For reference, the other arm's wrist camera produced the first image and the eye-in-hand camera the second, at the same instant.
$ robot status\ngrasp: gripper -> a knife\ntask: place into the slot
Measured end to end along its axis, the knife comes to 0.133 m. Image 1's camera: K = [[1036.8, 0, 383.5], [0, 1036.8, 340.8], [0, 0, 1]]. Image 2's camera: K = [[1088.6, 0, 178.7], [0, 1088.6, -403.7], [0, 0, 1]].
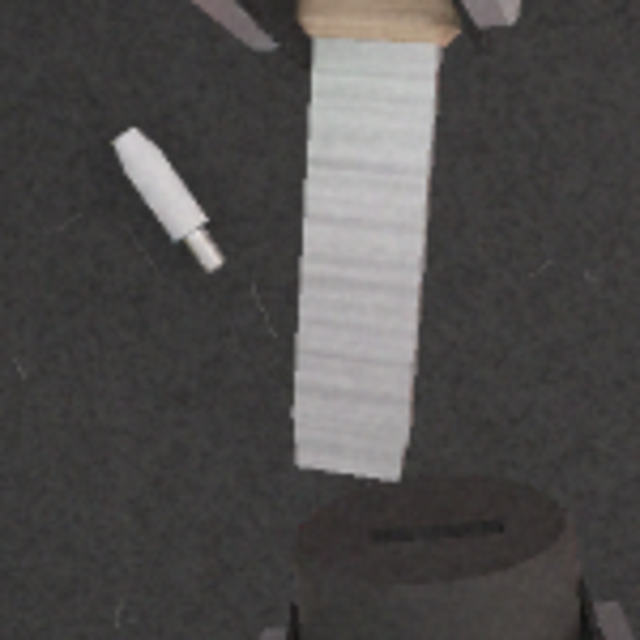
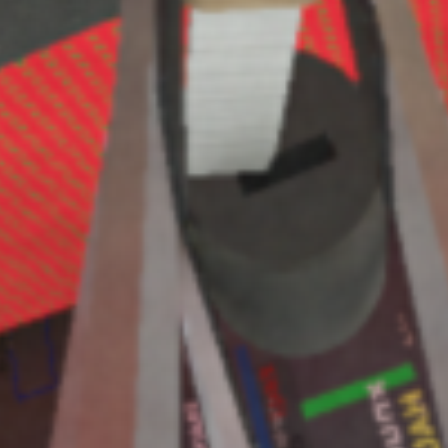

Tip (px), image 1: [347, 472]
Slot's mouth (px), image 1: [435, 531]
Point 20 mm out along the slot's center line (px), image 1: [423, 401]
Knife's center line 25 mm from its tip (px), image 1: [359, 303]
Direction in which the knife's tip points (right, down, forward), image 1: [-0.07, 0.97, 0.22]
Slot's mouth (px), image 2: [286, 164]
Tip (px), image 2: [225, 168]
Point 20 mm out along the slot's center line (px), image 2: [280, 120]
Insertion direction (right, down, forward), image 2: [0.12, 0.74, 0.66]
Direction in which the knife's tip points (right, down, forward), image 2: [-0.03, 0.79, 0.61]
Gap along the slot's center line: 11 mm
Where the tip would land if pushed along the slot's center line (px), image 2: [230, 190]
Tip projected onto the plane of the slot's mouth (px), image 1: [355, 539]
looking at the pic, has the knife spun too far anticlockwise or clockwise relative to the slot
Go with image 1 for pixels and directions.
clockwise
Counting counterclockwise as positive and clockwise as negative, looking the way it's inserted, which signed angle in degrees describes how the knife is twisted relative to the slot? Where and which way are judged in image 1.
-14°
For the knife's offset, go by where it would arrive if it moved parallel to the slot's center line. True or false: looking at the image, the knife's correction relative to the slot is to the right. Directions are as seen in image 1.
True
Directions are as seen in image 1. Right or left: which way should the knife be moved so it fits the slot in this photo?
right
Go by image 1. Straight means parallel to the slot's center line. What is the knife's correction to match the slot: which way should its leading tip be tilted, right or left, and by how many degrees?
Right, 10 degrees
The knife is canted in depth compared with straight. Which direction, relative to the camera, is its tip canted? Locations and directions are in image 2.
Toward the camera
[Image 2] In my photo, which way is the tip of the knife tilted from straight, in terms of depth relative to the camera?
Toward the camera
